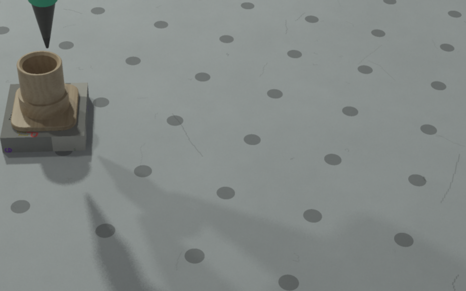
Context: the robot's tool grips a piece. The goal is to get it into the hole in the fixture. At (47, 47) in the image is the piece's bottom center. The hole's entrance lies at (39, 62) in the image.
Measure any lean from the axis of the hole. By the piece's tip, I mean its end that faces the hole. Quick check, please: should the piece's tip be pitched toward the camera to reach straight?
Yes
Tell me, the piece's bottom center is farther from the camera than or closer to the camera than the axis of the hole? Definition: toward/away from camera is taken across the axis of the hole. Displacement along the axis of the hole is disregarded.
Closer
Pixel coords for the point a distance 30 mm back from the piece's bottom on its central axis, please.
(44, 10)
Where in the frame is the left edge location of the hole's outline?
(21, 64)
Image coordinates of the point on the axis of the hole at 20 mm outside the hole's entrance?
(35, 36)
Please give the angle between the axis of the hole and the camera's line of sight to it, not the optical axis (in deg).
56°
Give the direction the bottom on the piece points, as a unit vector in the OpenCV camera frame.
[-0.11, 0.66, 0.75]
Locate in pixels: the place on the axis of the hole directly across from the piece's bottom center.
(36, 41)
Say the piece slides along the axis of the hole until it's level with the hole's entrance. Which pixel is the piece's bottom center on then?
(49, 68)
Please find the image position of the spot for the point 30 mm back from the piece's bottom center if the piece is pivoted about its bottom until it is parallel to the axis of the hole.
(42, 5)
